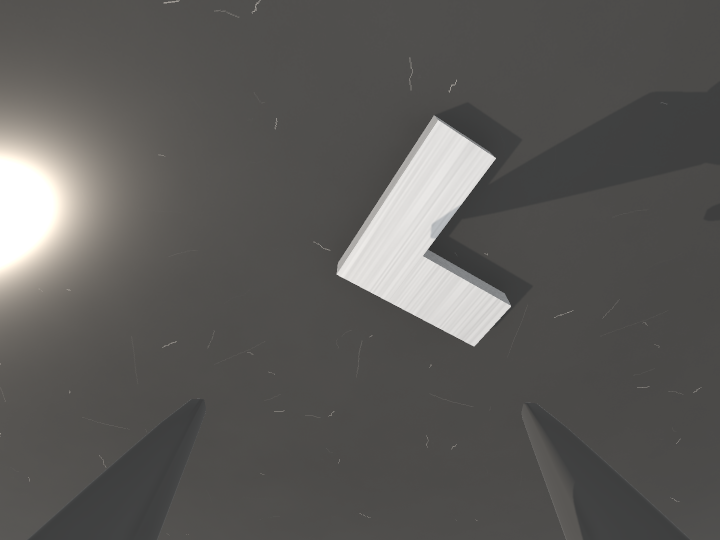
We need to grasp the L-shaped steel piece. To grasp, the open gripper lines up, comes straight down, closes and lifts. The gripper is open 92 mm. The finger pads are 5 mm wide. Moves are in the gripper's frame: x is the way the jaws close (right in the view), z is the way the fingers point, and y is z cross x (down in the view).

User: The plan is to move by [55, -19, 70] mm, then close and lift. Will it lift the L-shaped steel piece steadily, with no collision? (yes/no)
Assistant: no

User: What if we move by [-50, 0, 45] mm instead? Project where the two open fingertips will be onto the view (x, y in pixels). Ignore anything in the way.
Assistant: [114, 315] and [354, 317]
